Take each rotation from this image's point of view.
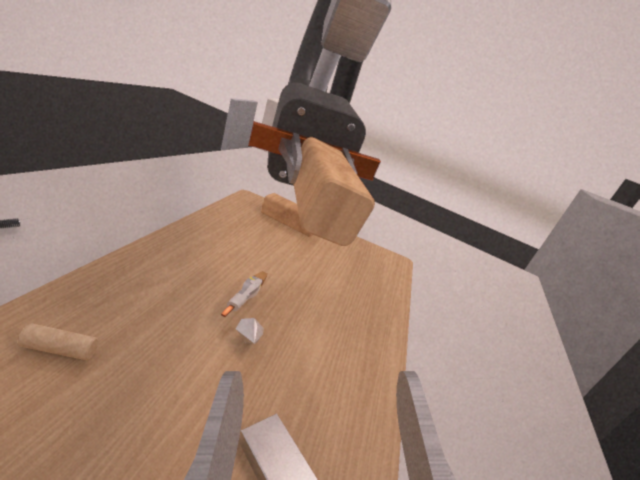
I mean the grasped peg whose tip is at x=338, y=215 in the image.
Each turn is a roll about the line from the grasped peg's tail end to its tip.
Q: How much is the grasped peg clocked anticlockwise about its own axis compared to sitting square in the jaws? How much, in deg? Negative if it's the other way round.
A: -10
